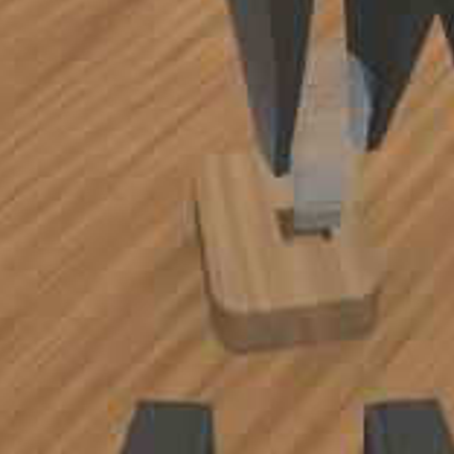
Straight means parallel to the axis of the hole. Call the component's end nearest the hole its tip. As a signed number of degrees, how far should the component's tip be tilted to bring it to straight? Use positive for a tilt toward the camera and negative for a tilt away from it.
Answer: +13°

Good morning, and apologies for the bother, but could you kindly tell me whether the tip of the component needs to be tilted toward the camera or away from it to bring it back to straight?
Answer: Toward

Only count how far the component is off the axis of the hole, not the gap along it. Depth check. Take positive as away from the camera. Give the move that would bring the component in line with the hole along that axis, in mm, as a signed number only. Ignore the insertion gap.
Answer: -2.3

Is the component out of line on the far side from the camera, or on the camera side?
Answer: On the far side from the camera, 2.3 mm.

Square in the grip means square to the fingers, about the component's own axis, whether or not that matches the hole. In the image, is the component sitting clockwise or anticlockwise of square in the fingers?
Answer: clockwise

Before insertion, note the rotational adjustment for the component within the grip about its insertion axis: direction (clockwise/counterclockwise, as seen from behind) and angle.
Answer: Counterclockwise, 15°

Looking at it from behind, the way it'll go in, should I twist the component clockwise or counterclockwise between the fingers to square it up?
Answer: counterclockwise

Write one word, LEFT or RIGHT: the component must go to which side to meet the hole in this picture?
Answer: LEFT

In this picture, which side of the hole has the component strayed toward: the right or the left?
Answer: It has strayed toward the right.

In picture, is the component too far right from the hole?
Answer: Yes
